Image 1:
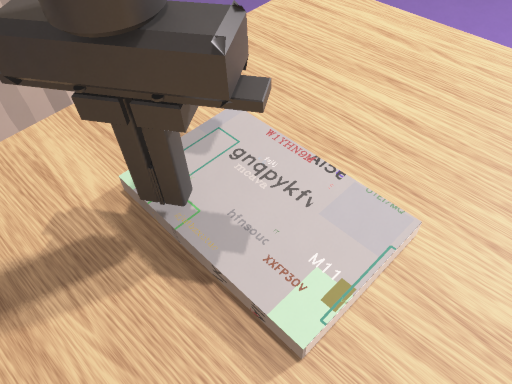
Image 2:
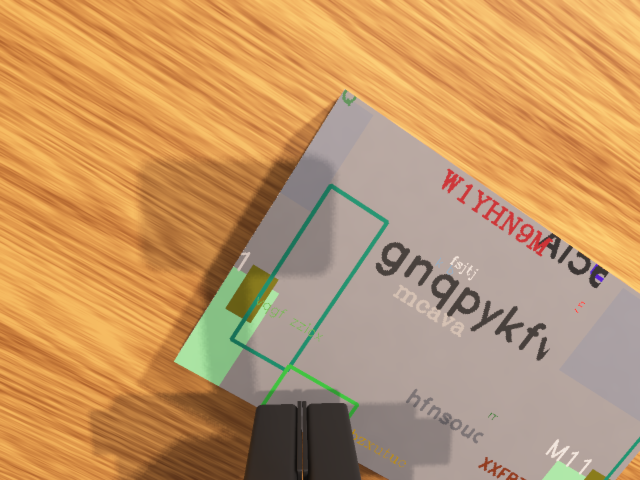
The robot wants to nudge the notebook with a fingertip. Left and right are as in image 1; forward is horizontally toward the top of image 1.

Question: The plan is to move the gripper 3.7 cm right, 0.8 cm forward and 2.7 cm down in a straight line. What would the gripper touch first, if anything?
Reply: The notebook
